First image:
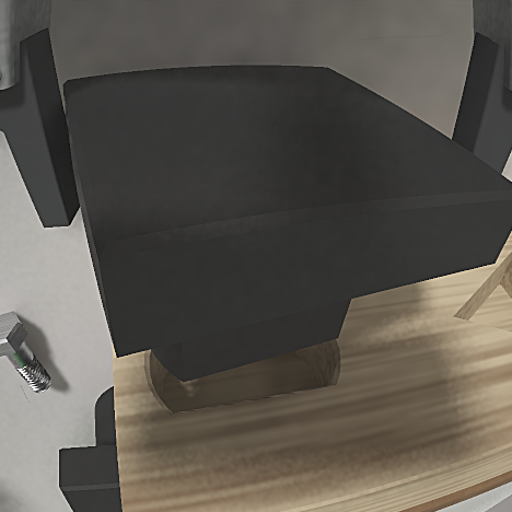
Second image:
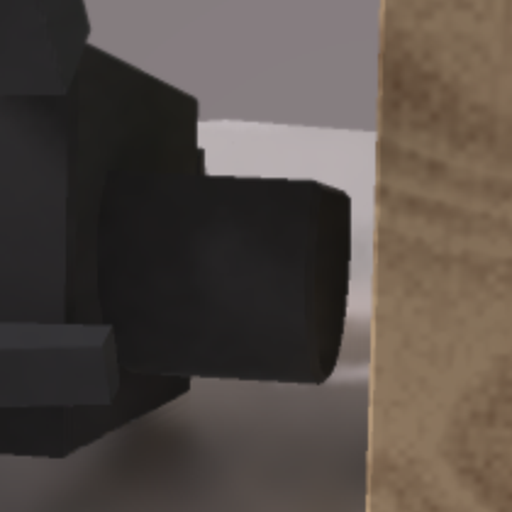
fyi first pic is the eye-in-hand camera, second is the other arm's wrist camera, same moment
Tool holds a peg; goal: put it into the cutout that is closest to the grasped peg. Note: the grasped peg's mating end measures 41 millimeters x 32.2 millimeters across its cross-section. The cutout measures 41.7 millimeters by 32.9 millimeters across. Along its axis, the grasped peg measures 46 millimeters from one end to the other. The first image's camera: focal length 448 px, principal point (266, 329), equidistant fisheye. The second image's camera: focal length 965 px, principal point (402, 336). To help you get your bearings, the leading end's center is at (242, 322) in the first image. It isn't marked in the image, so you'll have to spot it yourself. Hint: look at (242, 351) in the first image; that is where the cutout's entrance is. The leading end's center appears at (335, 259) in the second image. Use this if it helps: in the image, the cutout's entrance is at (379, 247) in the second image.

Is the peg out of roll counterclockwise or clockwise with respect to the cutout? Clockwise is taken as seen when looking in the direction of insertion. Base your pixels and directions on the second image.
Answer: Counterclockwise

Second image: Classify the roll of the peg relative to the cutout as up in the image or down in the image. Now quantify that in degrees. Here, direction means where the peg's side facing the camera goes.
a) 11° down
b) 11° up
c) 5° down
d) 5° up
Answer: b

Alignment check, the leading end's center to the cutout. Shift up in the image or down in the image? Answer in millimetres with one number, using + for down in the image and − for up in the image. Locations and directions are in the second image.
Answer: -2.1

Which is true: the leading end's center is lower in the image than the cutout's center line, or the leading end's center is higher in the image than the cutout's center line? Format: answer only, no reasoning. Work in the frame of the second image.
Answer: Lower

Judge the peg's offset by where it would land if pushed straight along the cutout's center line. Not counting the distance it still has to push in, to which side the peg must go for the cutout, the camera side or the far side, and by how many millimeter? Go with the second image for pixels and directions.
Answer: To the camera side, 0.9 mm.

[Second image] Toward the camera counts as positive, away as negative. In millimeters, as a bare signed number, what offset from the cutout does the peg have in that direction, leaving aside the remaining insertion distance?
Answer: -0.9
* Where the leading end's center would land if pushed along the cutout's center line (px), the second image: (378, 260)
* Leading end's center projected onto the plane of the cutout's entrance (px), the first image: (242, 344)
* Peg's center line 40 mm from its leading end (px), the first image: (263, 144)
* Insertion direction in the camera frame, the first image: [-0.04, 0.67, 0.74]
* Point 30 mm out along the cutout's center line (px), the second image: (193, 240)
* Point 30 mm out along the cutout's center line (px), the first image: (243, 241)

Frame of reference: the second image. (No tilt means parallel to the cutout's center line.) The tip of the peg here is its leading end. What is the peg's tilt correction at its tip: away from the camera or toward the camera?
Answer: The tip needs 4° away from the camera.

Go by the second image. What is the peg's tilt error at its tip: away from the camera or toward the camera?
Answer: The tip is off by 4° toward the camera.
